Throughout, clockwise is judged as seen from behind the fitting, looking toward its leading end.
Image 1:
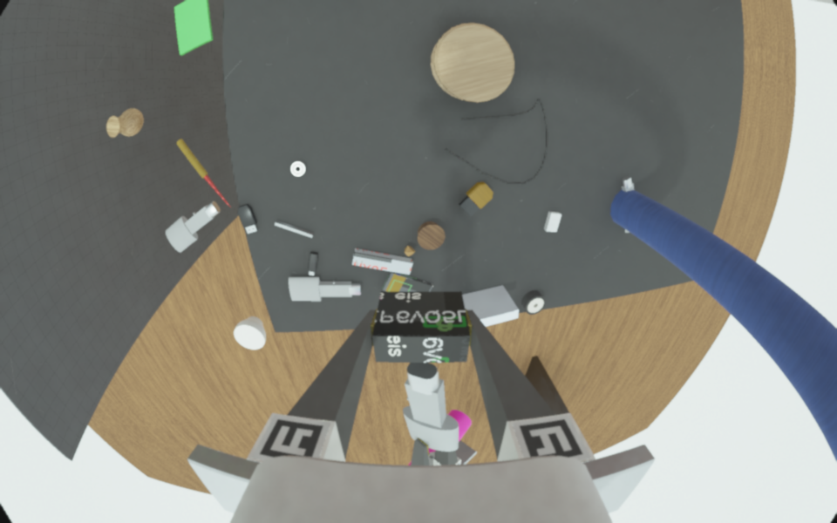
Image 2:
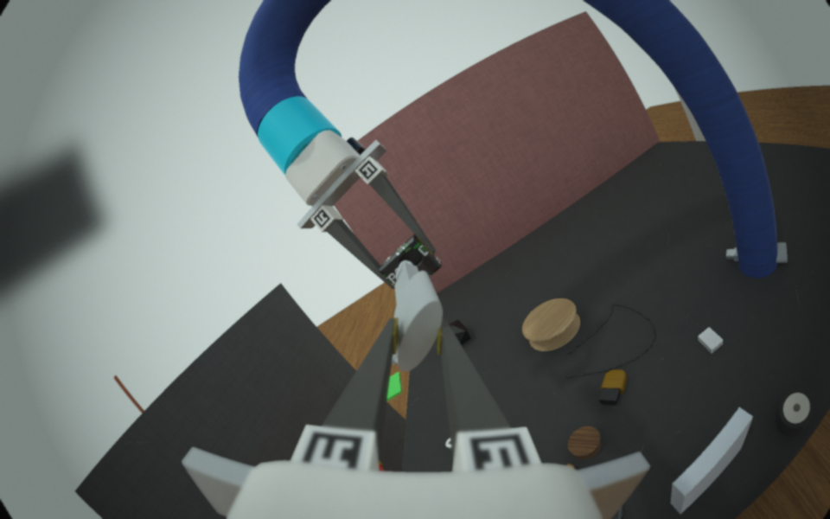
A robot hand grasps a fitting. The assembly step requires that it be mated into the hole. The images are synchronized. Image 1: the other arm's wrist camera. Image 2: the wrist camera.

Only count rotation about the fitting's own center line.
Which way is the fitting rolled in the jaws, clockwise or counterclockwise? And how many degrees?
Clockwise, 23 degrees
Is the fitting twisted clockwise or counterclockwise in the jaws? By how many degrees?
Clockwise, 23 degrees
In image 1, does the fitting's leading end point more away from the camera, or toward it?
Toward
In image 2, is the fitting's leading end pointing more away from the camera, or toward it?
Away
